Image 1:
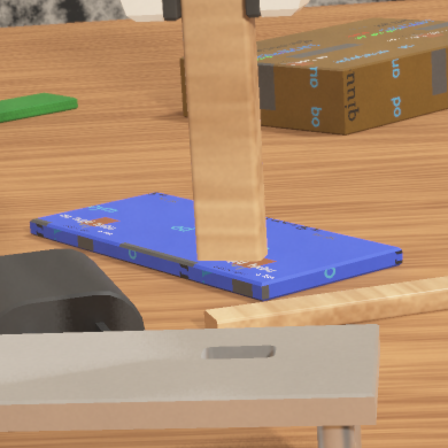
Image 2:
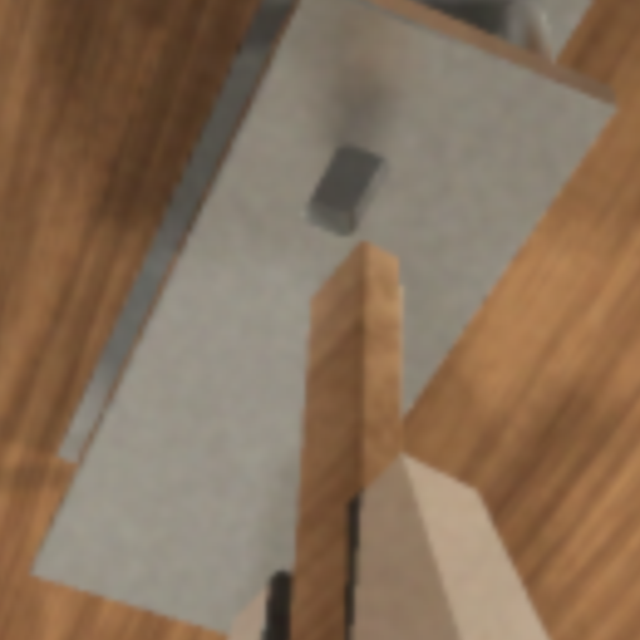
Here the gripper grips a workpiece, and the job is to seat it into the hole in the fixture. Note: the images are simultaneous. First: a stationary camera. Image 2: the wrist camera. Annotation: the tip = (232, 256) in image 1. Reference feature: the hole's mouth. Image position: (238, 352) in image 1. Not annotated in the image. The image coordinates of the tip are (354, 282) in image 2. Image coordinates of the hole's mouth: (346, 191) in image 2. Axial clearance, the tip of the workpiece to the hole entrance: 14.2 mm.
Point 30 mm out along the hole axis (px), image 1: (226, 141)
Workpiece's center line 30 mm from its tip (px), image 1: (219, 38)
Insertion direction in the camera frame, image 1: [0.08, 0.95, 0.29]
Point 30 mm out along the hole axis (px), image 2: (338, 392)
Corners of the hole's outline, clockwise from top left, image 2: (341, 140), (395, 162), (350, 239), (298, 219)
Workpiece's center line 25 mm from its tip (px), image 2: (349, 473)
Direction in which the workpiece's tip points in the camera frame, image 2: [0.06, -0.70, 0.71]
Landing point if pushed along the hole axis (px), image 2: (356, 195)
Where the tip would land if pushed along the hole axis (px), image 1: (238, 354)
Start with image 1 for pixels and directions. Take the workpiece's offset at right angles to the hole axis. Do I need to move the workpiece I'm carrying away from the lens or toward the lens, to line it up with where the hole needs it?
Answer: I need to move it away from the lens.
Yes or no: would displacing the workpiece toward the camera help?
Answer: No
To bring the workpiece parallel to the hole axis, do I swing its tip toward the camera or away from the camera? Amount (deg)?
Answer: 0°
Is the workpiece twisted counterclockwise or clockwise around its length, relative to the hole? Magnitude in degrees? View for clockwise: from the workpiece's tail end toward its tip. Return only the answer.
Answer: Clockwise, 9°
